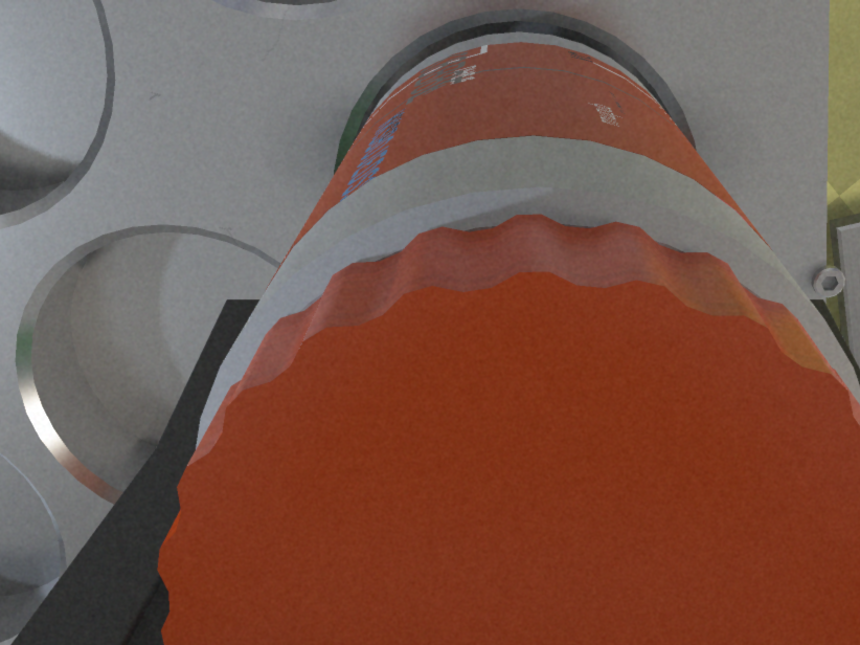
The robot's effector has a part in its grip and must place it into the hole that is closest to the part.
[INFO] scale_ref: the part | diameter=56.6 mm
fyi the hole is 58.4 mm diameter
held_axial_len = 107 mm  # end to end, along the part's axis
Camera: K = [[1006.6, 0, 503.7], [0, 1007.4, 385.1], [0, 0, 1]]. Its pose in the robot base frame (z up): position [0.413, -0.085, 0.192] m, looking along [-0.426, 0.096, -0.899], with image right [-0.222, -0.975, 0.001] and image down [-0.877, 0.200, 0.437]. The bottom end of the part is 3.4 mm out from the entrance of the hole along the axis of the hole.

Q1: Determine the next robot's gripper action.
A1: It's lined up and straight, so guide it straight in.
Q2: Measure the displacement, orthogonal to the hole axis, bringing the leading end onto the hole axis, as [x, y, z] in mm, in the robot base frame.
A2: [0.0, 0.1, 0.0]
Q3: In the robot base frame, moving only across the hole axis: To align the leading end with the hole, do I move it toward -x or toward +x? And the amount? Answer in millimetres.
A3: 0 mm
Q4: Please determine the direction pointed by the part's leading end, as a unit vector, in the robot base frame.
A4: [0.00, 0.00, -1.00]
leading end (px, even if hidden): (517, 209)
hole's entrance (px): (516, 203)
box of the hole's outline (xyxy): [345, 24, 688, 358]
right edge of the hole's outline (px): (688, 195)
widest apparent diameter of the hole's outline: 343 px
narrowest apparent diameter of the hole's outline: 335 px
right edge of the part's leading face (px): (675, 201)
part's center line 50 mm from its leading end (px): (523, 323)
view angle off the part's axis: 16°
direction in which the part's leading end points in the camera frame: [0.00, -0.44, 0.90]
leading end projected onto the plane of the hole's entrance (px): (517, 203)
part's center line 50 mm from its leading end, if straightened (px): (522, 323)
